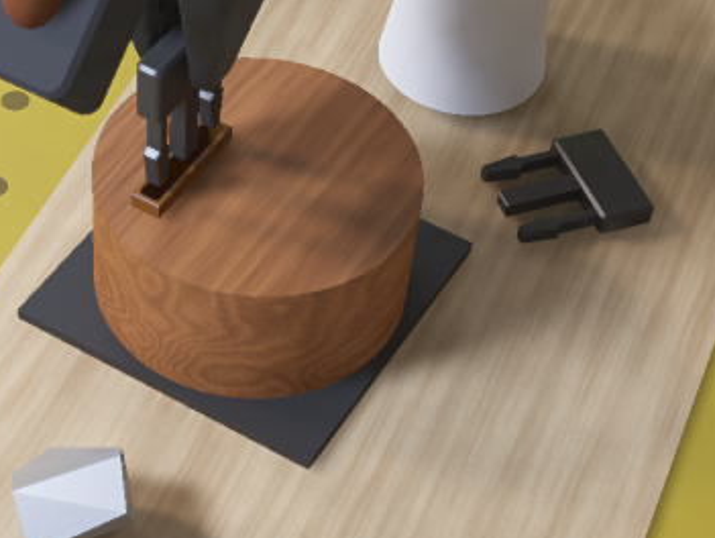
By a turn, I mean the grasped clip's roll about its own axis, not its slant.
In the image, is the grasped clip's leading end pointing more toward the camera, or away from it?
Away
